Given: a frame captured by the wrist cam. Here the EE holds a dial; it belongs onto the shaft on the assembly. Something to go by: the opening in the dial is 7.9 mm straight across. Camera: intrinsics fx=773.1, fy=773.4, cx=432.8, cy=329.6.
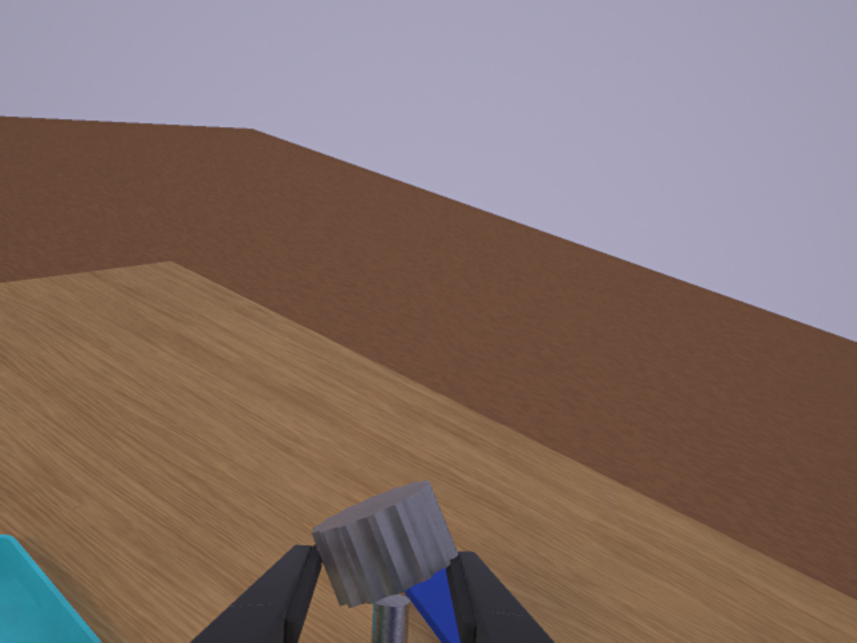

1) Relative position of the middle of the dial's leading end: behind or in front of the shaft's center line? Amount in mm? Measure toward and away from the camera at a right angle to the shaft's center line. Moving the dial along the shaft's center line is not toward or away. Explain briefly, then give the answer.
Leading end at (398,576), shaft at (391,600)
Gap along the axis ≈ 6.3 mm
Pushed straight on, it lands at (397,608)
Its miss has a component of 7.7 px toward the viewer
Scale that way ≈ 1.74 px/mm
Offset = 7.7 / 1.74 = 4.4 mm
Answer: 4.4 mm in front

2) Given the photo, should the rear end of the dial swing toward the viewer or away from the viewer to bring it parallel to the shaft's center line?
toward

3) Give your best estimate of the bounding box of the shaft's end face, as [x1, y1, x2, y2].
[373, 593, 409, 606]

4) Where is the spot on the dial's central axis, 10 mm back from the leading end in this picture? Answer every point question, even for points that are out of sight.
(380,529)

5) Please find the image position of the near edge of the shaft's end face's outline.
(391,606)

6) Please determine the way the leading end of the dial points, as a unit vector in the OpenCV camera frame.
[0.37, 0.93, -0.05]

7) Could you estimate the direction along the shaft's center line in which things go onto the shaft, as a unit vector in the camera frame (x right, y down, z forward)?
[-0.05, 1.00, 0.00]
